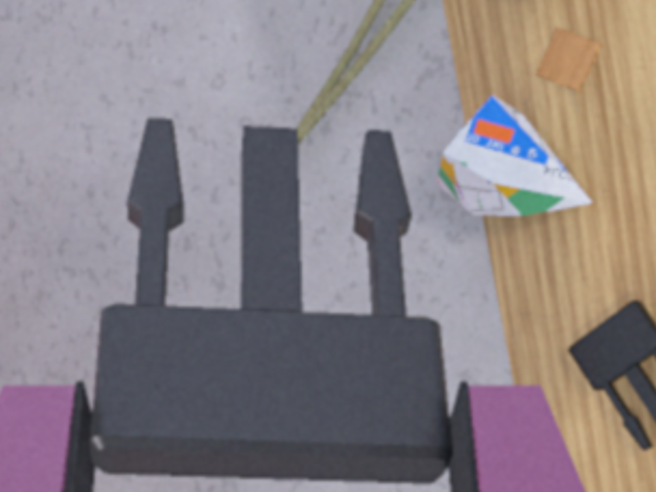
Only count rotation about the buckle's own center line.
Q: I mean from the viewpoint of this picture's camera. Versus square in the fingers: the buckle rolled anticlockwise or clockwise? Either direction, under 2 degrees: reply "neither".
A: Clockwise
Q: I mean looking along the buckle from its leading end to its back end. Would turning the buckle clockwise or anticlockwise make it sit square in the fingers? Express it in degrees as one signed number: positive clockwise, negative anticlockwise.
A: 5
